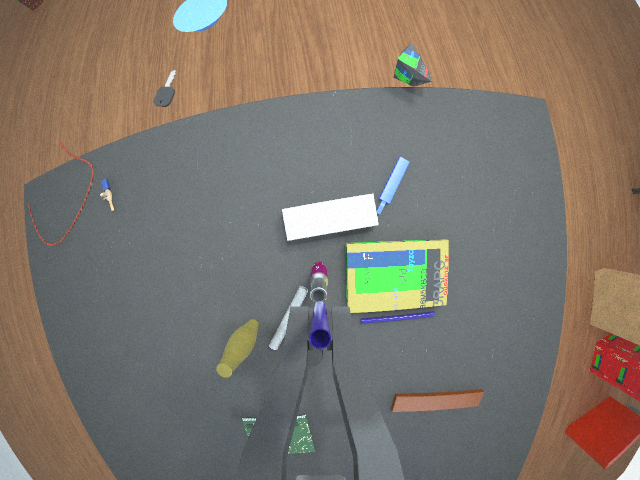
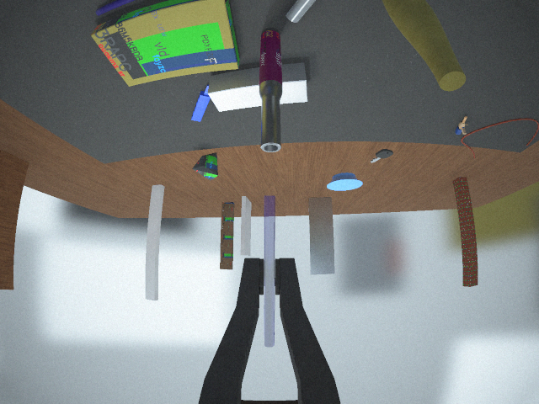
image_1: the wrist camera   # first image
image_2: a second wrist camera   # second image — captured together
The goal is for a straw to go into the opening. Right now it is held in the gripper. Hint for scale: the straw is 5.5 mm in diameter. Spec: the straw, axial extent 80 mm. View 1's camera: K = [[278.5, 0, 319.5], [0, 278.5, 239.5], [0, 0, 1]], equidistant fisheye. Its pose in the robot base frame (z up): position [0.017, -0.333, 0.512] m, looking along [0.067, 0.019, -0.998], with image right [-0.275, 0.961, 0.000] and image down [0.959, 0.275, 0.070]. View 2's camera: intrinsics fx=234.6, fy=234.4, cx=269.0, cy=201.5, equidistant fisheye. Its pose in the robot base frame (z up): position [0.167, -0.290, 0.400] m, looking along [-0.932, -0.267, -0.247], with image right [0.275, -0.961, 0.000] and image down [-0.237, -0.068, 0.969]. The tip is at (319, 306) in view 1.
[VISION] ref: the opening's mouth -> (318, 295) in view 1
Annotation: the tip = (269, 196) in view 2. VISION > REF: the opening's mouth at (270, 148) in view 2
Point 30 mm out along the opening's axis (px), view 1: (318, 311)
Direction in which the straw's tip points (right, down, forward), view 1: [0.00, 0.13, 0.99]
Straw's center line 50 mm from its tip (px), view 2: (269, 295)
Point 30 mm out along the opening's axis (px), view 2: (271, 204)
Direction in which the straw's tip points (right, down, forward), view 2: [0.00, -1.00, 0.05]
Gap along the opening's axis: 25.5 mm
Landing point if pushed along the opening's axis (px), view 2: (269, 149)
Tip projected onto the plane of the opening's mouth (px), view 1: (319, 293)
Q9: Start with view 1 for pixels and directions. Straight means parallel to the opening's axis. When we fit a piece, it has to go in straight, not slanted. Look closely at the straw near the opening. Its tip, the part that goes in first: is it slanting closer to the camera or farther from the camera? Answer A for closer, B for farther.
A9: B
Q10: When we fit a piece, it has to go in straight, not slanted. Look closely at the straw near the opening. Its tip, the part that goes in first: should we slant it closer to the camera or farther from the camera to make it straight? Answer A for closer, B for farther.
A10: A
